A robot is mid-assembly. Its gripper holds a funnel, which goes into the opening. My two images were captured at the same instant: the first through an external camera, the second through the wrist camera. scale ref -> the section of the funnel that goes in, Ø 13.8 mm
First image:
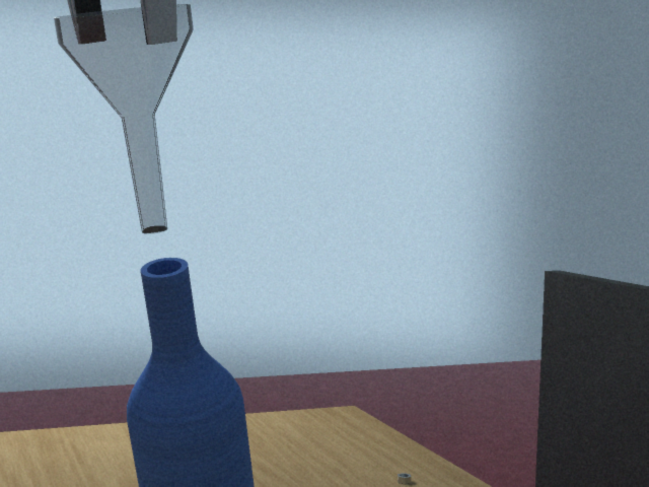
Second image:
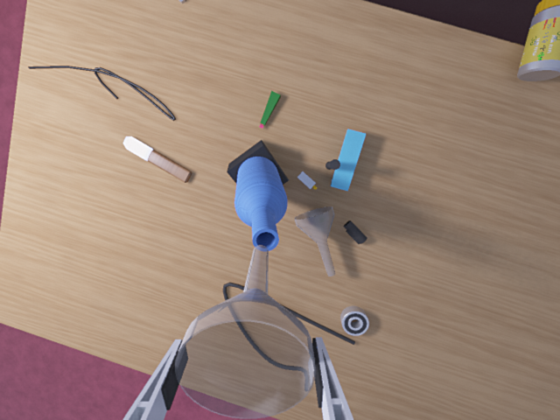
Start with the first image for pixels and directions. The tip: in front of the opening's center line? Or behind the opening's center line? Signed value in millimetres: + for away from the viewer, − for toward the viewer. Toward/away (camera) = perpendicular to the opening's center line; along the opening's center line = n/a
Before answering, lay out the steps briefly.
The first image: tip at (154, 230), opening at (164, 267)
The second image: tip at (260, 251), opening at (265, 240)
Let g be the gap along the axis, d the offset away from the first image's camera, and s the offset to the right in the first image
s ≈ -1.6 mm
In the first image it looks 16.2 mm out along the axis: 0.92 g + 0.4 d = 16.2
In the second image it looks -4.4 mm across the axis (right is positive): -0.85 d + 0.53 s = -4.4
Solving: g = 15.8 mm, d = 4.2 mm
=> +4.2

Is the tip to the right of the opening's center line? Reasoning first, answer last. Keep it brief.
Tip at (154, 230), opening at (164, 267)
Gap along the axis ≈ 15.9 mm
Pushed straight in, it lands at (159, 264)
Its miss has a component of 3.7 px to the left
Scale that way ≈ 2.35 px/mm
Offset = 3.7 / 2.35 = 1.6 mm
=> no

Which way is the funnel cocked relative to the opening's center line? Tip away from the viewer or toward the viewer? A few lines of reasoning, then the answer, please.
If it were straight, the funnel would be seen about 68° from end-on
It's seen about 76° from end-on
Its rear end leans 76 - 68 = 8° away from the viewer, so its tip points toward the viewer
=> toward
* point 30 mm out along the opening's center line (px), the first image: (154, 202)
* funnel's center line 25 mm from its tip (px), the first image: (146, 173)
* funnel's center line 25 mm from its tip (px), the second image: (258, 272)
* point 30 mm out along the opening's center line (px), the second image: (268, 264)
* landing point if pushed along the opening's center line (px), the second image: (260, 240)
